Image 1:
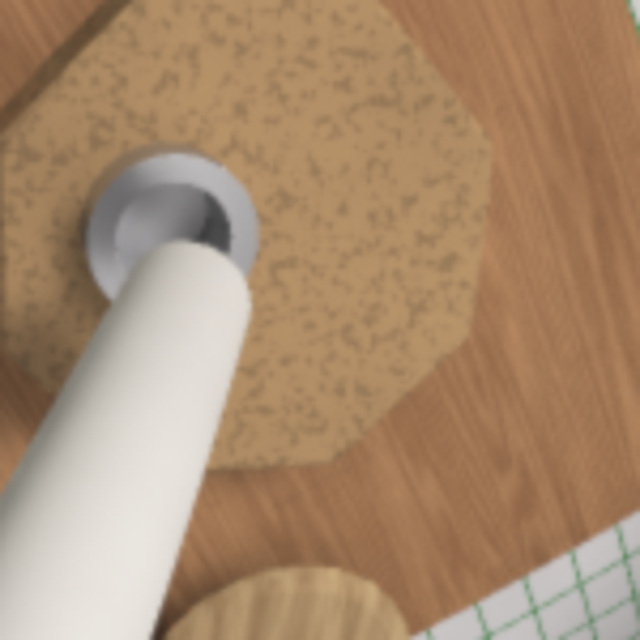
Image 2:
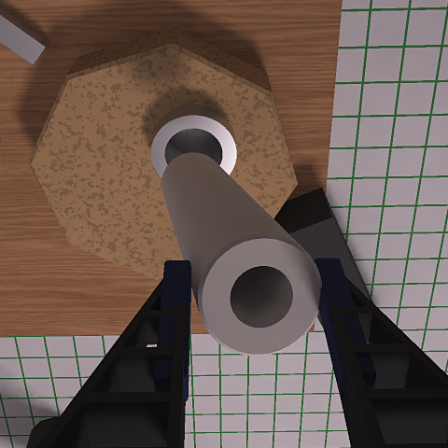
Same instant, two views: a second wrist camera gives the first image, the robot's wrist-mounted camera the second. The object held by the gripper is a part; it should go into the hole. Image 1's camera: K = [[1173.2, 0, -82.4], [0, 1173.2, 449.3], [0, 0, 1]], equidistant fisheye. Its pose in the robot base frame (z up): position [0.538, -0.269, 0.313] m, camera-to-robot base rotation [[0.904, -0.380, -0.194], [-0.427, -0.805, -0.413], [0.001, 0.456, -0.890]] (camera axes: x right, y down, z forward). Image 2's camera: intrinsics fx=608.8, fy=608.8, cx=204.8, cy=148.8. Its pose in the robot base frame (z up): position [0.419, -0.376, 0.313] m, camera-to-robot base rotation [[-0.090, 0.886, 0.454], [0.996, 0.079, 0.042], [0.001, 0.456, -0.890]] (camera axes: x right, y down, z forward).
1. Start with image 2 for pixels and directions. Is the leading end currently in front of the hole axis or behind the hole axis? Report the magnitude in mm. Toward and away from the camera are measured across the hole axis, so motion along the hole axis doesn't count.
In front, 5 mm
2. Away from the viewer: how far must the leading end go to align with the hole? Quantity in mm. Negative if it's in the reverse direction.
5
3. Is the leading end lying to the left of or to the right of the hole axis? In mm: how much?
0 mm
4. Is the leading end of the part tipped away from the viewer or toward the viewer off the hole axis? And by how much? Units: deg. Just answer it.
Away, 20°
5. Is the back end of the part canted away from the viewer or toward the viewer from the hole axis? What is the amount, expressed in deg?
Toward, 20°
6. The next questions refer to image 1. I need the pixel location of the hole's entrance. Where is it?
(174, 240)
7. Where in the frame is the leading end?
(186, 302)
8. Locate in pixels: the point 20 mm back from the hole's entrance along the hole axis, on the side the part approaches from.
(191, 265)
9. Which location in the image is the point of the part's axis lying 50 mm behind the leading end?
(141, 408)
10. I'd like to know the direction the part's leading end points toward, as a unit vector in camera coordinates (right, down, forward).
[0.36, -0.48, 0.80]
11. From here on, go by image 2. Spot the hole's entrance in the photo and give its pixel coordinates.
(193, 154)
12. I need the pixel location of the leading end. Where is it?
(192, 183)
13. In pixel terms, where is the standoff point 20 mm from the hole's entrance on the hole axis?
(193, 174)
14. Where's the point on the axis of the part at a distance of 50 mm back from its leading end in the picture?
(207, 208)
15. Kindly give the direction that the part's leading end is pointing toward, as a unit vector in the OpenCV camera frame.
[-0.13, -0.12, 0.98]
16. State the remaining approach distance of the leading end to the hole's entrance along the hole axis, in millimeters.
38 mm
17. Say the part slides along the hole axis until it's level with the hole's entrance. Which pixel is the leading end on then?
(194, 144)
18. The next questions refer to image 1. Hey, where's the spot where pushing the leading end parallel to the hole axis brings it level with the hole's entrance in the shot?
(154, 249)
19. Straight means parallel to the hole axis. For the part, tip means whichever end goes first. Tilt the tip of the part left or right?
Left
